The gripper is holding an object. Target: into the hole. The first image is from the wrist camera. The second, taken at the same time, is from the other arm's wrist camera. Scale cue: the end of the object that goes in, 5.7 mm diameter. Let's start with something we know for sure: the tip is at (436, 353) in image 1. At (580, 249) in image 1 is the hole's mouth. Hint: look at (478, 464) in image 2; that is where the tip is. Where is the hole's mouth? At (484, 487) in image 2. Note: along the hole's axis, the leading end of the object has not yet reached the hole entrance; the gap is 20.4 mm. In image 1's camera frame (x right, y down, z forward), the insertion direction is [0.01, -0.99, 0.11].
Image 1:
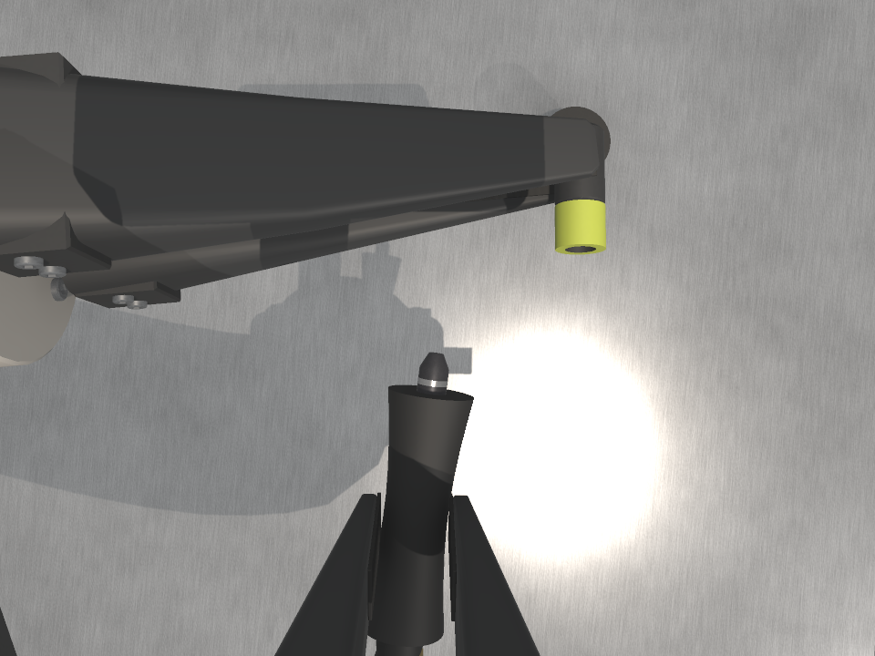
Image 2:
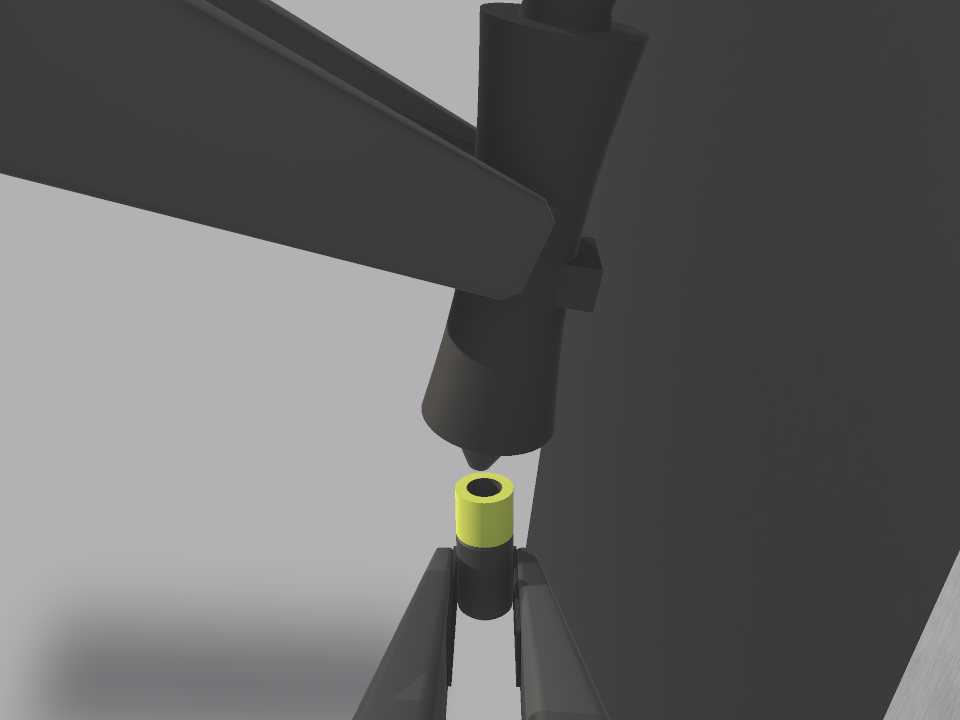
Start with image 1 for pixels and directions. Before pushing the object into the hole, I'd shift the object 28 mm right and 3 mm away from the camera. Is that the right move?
No. Swing the object's rear end 7.6° right and 8.8° toward the camera, pivoting on its tip. Then make that move, and guide it straight in.
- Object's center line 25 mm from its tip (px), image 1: (419, 482)
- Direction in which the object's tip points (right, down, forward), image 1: [0.13, -0.99, -0.05]
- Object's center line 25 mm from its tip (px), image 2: (513, 286)
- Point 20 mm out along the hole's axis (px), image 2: (483, 377)
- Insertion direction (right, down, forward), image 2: [0.01, 0.92, 0.39]
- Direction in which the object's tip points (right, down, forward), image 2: [-0.15, 0.86, 0.49]
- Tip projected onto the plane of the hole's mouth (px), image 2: (480, 595)
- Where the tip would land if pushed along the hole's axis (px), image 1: (437, 247)
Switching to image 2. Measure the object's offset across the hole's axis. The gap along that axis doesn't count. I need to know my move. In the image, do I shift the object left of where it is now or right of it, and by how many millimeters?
Right of it, 1 mm
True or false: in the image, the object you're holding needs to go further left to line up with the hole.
False
